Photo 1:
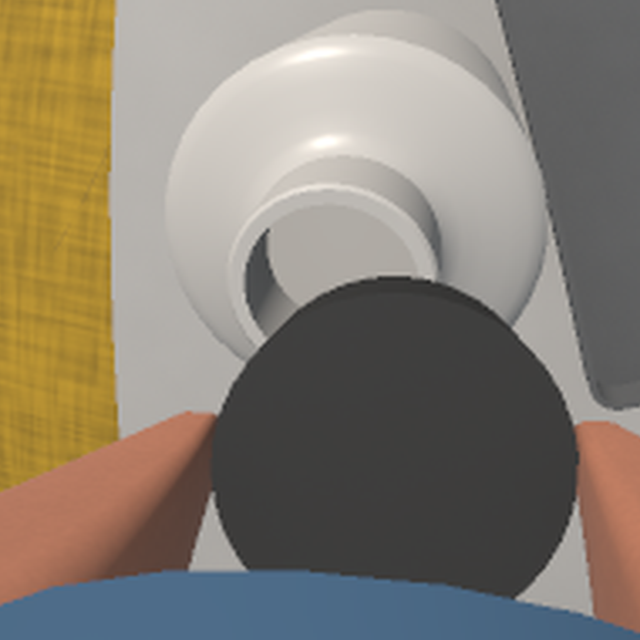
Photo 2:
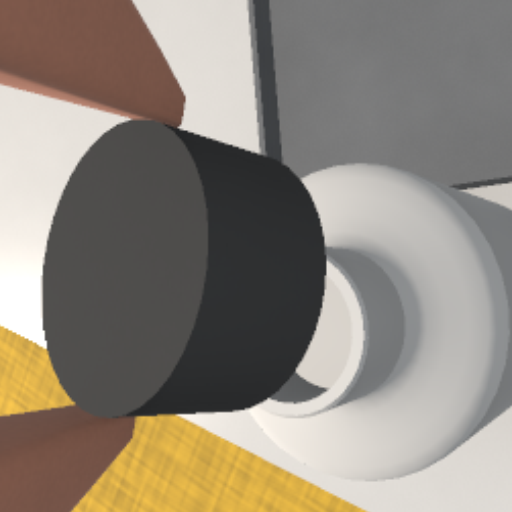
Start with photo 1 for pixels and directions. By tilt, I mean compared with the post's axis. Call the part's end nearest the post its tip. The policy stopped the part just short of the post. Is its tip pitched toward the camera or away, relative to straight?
Its tip is pitched away from the camera.
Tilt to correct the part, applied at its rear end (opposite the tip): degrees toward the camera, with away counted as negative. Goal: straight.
-17°
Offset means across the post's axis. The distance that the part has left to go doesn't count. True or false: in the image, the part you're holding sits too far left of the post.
False
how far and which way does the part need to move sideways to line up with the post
13 mm left
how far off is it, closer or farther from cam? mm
farther, 4 mm
